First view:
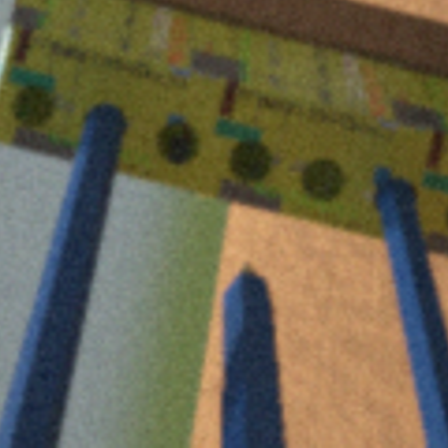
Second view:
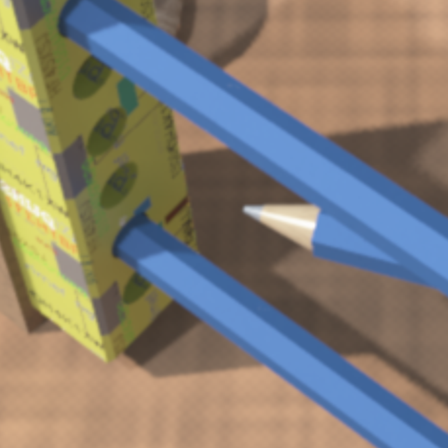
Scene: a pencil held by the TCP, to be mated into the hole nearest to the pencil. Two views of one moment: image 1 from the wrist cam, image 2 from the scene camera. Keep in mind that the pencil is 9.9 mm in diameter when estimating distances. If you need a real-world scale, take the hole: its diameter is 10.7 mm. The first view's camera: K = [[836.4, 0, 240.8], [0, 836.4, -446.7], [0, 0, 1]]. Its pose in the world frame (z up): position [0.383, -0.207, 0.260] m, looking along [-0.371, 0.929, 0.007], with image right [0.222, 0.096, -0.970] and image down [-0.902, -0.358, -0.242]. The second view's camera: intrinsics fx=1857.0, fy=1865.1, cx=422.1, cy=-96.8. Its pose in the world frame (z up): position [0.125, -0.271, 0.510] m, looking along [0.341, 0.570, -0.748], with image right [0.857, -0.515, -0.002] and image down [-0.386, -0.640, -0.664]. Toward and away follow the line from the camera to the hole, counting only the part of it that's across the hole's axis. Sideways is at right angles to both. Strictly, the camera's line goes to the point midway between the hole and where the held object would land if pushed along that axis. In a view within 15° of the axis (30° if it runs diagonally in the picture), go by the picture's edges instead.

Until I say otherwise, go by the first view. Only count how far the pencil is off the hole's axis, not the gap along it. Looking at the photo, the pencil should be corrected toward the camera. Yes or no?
No
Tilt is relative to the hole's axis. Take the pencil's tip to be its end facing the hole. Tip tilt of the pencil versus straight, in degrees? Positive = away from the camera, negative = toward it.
+19°
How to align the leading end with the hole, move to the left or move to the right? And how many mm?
Right, 1 mm
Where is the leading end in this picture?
(246, 263)
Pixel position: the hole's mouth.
(250, 161)
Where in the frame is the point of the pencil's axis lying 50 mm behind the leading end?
(253, 426)
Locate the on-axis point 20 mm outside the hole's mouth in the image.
(250, 228)
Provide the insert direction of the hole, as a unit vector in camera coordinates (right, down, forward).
[0.01, 0.00, 1.00]
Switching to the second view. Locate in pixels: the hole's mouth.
(106, 131)
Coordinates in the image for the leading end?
(244, 209)
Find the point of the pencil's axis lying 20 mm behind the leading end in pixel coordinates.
(349, 236)
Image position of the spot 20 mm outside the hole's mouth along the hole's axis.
(186, 187)
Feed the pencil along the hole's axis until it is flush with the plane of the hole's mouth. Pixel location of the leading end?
(115, 118)
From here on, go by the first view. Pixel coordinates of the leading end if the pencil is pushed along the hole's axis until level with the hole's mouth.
(247, 150)
